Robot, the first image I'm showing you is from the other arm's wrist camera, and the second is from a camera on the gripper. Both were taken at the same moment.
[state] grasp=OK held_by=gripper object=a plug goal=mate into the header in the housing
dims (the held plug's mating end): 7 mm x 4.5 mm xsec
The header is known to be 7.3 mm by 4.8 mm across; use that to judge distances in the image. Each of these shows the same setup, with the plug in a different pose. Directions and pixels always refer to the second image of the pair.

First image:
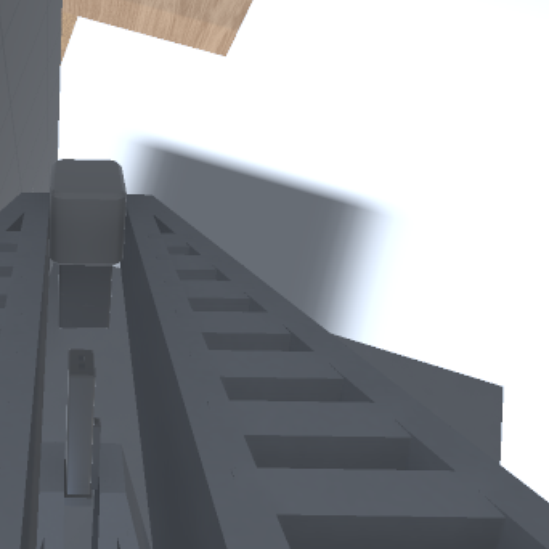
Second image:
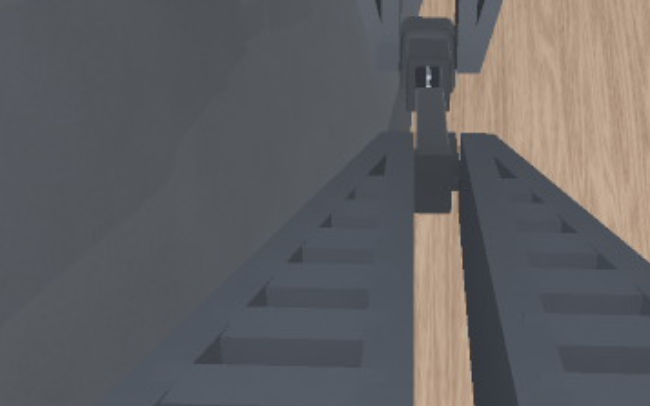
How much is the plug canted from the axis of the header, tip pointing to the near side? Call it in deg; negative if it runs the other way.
0
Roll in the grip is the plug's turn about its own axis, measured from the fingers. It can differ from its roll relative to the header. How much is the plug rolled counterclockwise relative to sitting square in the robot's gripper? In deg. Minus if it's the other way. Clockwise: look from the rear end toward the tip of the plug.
0
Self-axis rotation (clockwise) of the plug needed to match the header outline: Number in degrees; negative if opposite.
0
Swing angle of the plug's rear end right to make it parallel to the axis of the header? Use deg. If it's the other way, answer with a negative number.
0
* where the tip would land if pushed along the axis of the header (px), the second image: (428, 85)
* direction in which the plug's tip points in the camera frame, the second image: [0.02, -0.28, 0.96]

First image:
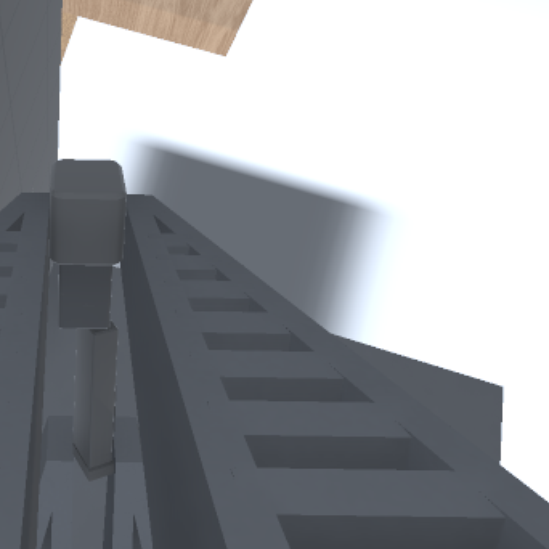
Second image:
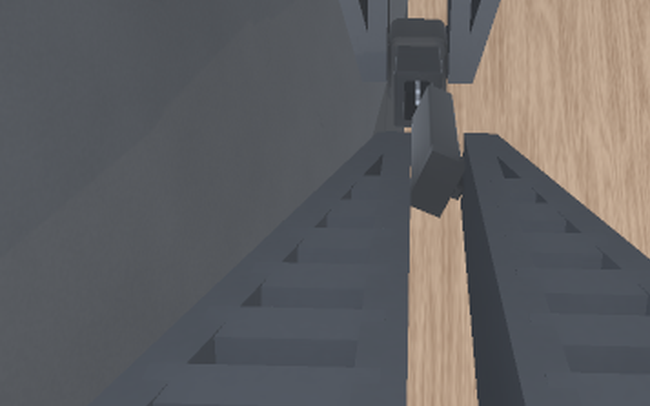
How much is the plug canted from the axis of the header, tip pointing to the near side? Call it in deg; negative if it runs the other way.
-4
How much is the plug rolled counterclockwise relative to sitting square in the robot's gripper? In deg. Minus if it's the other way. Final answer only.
-23
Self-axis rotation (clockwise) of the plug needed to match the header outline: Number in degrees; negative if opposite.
-23
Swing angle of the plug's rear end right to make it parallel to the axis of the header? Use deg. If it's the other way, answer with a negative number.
0
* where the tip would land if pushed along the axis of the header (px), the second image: (431, 101)
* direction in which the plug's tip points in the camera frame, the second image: [0.02, -0.28, 0.96]

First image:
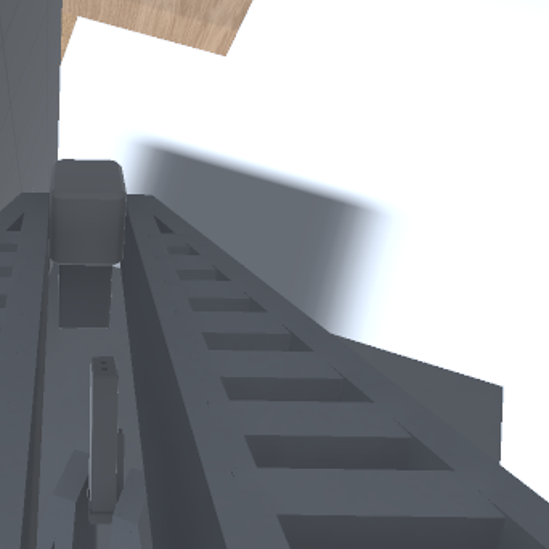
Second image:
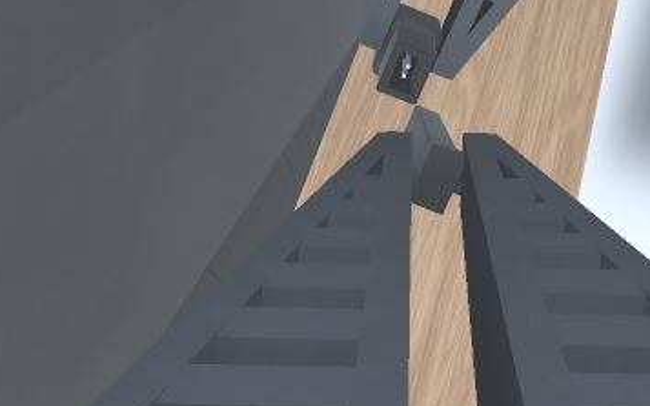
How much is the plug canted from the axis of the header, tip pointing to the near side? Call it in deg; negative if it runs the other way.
-9
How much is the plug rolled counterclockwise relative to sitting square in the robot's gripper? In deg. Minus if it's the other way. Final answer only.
-22
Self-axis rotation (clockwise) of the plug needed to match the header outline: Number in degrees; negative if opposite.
-1
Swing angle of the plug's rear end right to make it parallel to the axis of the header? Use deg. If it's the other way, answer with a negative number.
-5
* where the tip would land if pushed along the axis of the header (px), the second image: (419, 98)
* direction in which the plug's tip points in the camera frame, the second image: [-0.07, -0.13, 0.99]
